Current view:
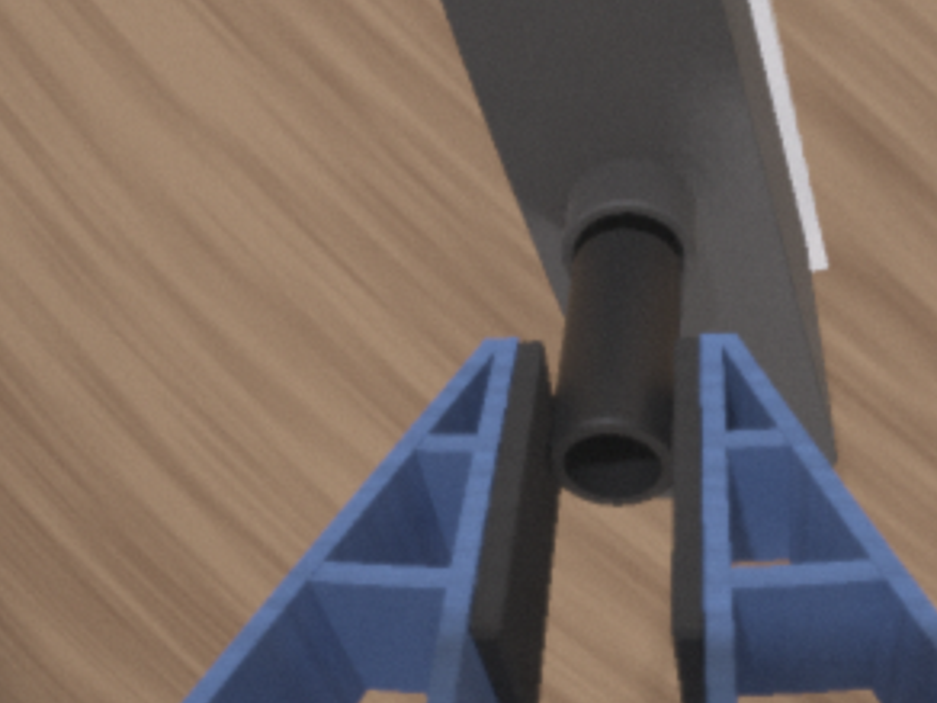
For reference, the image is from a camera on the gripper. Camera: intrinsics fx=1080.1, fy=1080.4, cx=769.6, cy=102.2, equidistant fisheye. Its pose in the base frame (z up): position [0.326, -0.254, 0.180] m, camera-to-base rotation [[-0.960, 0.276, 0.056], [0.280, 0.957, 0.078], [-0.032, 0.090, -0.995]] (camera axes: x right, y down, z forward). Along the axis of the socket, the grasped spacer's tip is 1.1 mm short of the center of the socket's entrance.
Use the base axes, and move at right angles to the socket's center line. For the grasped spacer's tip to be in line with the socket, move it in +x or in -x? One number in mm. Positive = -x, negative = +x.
+0.5

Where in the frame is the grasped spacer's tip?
(627, 273)

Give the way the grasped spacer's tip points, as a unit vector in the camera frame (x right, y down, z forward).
[-0.06, -0.49, 0.87]

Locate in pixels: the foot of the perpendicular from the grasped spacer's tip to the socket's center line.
(628, 265)

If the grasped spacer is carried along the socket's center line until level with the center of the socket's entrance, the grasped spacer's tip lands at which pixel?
(627, 266)

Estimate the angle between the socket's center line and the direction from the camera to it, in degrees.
37°

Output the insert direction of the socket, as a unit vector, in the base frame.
[-0.03, -0.41, -0.91]

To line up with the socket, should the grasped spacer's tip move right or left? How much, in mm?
0.0 mm

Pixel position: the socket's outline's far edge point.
(625, 302)

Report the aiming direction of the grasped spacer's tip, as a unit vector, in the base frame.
[-0.03, -0.41, -0.91]

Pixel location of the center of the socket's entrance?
(628, 258)

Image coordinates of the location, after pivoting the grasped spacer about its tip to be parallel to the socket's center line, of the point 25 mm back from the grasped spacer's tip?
(613, 451)

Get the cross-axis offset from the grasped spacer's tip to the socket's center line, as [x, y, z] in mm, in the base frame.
[-0.5, -0.9, 0.4]

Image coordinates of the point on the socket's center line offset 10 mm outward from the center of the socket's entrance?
(623, 321)
